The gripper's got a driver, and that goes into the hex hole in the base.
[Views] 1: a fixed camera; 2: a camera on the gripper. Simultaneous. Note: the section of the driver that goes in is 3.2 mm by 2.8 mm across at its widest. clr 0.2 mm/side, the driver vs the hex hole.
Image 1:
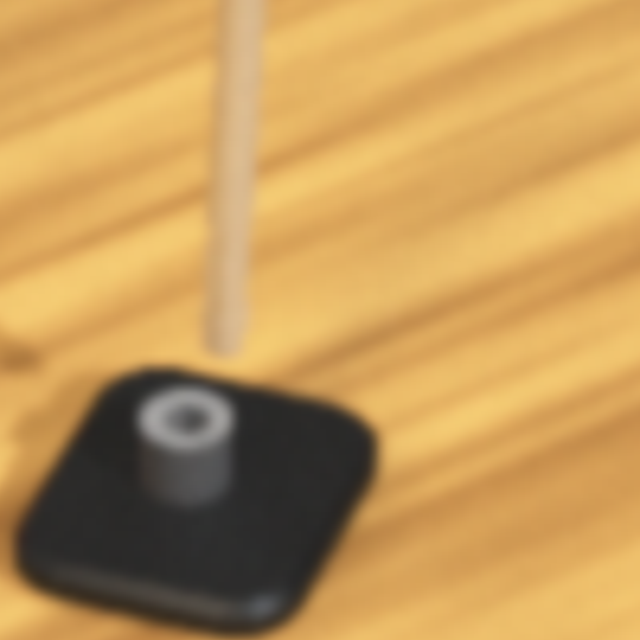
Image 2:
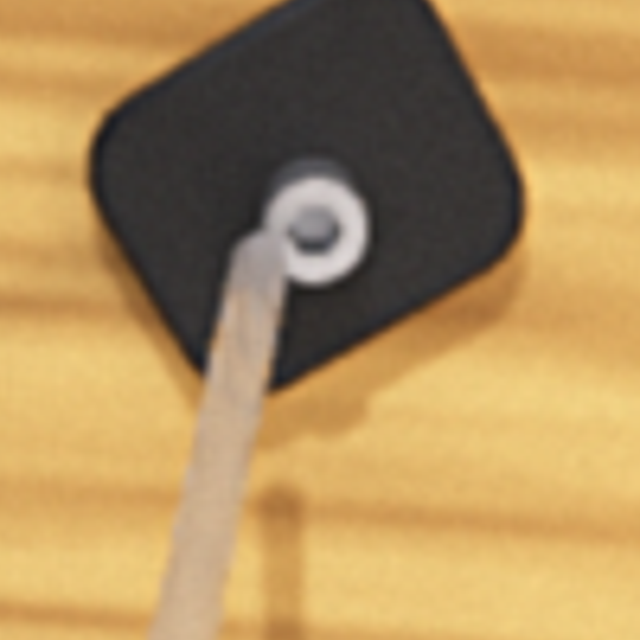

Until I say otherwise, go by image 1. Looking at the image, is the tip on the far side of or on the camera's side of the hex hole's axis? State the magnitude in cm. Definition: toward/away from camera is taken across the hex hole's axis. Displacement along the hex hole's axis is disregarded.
Far side, 0.2 cm

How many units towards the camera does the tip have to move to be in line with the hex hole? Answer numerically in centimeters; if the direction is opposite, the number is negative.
0.2

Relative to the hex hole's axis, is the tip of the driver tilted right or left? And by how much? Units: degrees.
Left, 2°

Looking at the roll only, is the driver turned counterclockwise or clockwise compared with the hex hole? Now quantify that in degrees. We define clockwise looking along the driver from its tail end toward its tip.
Can't tell exactly from this view: probably between 21° clockwise and 8° counterclockwise. I'd look again from closer, or from another side.

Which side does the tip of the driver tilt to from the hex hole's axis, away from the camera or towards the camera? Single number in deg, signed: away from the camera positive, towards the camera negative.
-6
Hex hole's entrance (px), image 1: [186, 419]
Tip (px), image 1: [222, 347]
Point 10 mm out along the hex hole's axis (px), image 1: [187, 300]
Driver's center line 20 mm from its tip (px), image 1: [236, 89]
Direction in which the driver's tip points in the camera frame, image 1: [-0.08, 0.91, 0.41]
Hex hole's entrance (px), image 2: [315, 230]
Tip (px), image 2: [262, 256]
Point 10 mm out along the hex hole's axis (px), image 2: [322, 278]
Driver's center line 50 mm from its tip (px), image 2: [188, 615]
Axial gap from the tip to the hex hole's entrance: 0.4 cm
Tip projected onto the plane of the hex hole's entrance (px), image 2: [260, 236]
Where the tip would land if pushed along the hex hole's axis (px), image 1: [221, 396]
